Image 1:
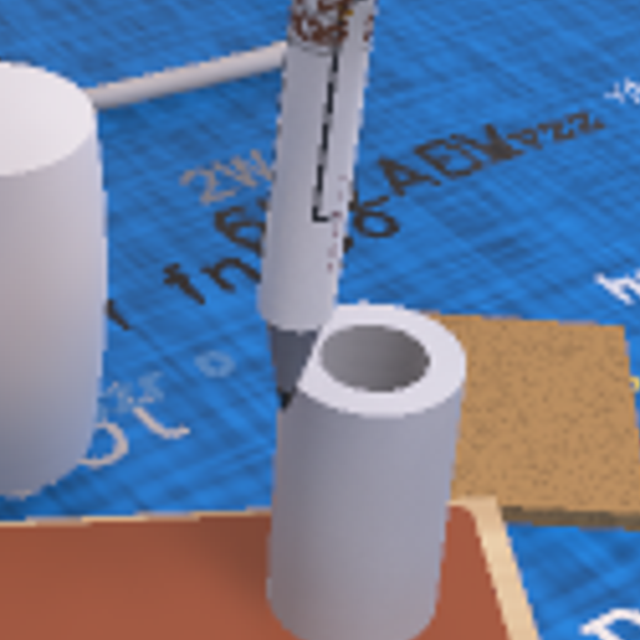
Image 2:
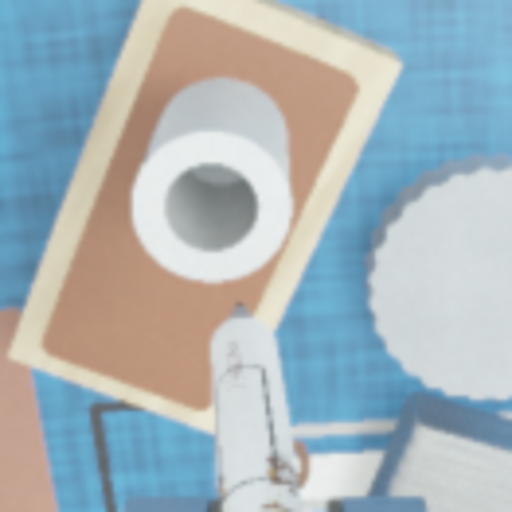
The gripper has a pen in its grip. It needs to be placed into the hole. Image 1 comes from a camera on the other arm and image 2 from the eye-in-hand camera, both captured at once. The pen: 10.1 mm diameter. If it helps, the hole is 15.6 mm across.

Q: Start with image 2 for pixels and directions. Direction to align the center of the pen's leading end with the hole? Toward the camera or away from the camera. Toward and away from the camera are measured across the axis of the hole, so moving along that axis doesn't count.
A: toward
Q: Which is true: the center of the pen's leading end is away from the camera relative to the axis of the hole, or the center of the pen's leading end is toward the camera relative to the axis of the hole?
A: away
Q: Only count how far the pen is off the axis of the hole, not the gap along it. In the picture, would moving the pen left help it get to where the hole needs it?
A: Yes
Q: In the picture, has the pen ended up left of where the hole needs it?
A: No
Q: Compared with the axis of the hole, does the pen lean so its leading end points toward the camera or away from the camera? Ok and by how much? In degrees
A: 1° away
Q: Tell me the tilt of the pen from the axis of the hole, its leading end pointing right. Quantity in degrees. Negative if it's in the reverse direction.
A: -4
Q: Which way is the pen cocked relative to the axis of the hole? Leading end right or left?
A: left
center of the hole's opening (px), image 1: [374, 357]
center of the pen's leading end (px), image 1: [283, 409]
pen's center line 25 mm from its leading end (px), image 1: [301, 261]
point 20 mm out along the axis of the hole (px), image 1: [385, 238]
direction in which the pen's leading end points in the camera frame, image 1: [-0.14, 0.74, 0.66]
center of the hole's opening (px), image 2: [211, 207]
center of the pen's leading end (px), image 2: [239, 304]
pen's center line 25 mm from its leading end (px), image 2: [245, 366]
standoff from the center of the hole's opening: 0.2 mm
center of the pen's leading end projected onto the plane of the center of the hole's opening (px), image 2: [239, 304]
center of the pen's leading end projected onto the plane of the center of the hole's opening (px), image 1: [283, 410]
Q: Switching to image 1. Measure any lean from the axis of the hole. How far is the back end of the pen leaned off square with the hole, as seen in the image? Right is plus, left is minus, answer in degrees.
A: 2°
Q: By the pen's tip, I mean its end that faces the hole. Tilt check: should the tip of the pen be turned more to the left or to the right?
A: right
